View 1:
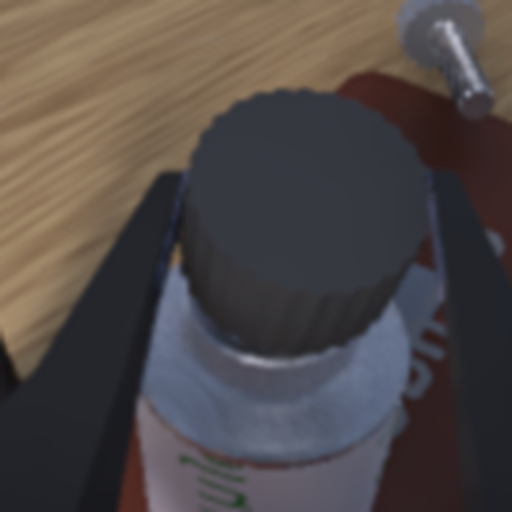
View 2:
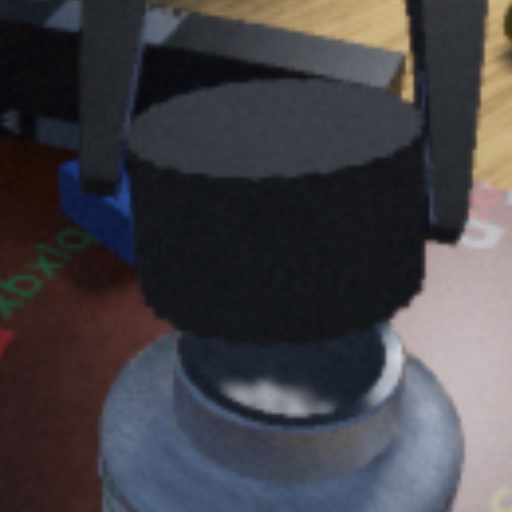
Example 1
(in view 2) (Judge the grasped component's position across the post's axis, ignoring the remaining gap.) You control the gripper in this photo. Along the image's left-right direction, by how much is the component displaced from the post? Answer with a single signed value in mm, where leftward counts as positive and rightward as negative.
+2.2 mm

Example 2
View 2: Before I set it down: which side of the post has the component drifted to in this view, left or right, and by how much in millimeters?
Left, 2.2 millimeters

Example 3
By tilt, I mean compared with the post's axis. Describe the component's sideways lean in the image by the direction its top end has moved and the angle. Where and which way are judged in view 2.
Left, 7°

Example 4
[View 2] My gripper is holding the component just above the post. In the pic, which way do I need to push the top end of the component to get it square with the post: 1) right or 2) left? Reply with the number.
1

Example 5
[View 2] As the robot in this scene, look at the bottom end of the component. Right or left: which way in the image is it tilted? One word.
right

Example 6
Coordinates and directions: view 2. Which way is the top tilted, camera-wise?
Away from the camera.

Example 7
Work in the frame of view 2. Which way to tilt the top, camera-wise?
Toward the camera.
